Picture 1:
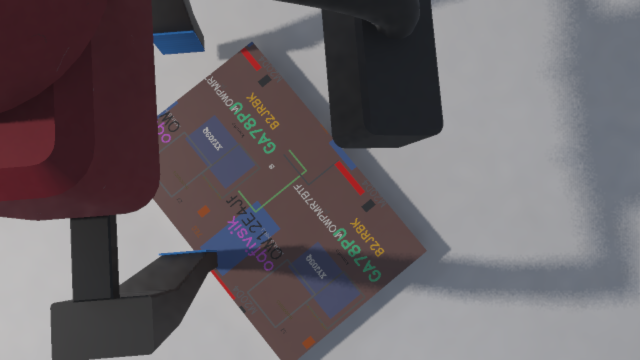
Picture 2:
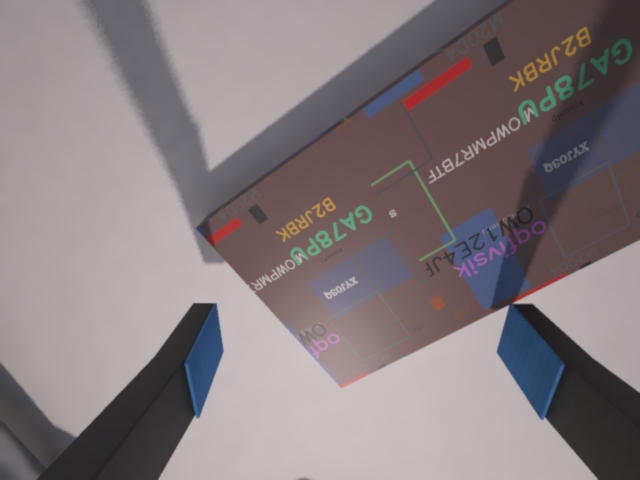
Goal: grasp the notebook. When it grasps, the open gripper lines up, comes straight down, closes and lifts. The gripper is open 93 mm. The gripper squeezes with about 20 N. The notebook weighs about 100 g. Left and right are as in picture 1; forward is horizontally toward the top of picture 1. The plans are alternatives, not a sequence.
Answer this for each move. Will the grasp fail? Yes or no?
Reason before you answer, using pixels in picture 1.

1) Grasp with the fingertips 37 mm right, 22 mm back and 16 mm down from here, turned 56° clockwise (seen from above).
Open fingertips: (194, 261) and (345, 141)
Their height above the table: 5 mm
Way in: clear.
The fingers overlap it by 7 mm from their tips.
Width at the pads: 84 mm
Once gripped, the pads press on it head-on.
Weight: about 100 g
Center of mass: (270, 200), 1 mm horizontally from the middle of where it's gripped
The pads can hold that.
Answer: No

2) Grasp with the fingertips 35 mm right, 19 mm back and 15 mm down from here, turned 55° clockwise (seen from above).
Open fingertips: (191, 256) and (340, 133)
Their height above the table: 6 mm
Way in: clear.
The fingers overlap it by 6 mm from their tips.
Width at the pads: 83 mm
Once gripped, the pads press on it head-on.
Weight: about 100 g
Center of mass: (270, 200), 3 mm horizontally from the middle of where it's gripped
The pads can hold that.
Answer: No

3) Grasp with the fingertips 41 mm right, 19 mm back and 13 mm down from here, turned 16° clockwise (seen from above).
Open fingertips: (257, 289) and (299, 100)
Their height above the table: 8 mm
Way in: a finger hits the notebook at (279, 93).
Answer: Yes
